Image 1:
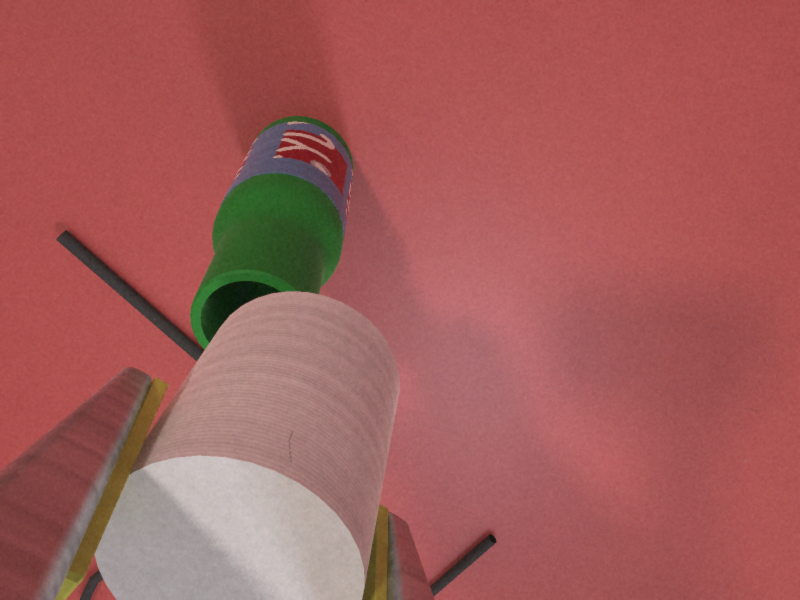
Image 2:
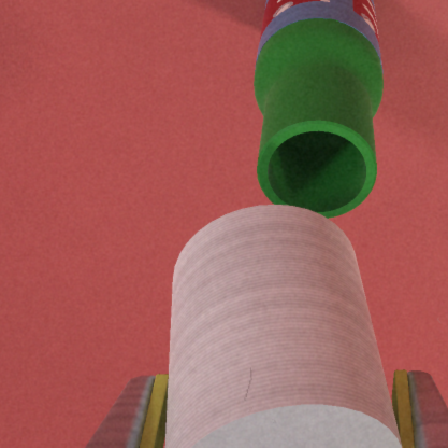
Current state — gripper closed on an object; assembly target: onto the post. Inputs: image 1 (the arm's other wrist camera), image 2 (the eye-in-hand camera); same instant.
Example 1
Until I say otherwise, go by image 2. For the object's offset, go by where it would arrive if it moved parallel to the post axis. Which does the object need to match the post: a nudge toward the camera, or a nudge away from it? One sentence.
It needs a nudge toward the camera.
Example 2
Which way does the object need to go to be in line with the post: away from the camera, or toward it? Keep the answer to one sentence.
It needs to go toward the camera.
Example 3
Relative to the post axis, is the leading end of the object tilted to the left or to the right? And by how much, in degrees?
7° left
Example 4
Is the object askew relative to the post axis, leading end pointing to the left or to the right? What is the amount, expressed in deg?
7° left
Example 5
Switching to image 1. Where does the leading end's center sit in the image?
(304, 377)
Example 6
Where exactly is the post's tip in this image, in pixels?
(251, 324)
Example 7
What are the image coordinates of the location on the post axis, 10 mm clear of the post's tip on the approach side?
(237, 368)
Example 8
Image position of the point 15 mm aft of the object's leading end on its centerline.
(272, 456)
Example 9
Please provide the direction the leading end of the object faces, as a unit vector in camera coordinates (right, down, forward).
[0.10, -0.43, 0.90]
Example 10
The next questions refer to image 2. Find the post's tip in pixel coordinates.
(317, 173)
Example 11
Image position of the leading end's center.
(267, 275)
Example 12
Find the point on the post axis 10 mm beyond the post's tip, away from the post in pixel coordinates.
(316, 217)
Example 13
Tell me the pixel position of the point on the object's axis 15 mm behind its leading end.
(276, 367)
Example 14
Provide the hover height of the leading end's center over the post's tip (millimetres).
14
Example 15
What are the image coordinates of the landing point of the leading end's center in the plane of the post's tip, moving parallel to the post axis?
(273, 210)
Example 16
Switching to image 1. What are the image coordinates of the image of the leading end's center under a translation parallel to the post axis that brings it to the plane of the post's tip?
(315, 316)
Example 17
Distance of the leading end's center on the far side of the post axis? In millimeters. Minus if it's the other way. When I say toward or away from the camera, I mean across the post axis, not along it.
-4
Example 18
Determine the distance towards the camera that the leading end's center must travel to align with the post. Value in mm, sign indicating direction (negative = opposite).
-4
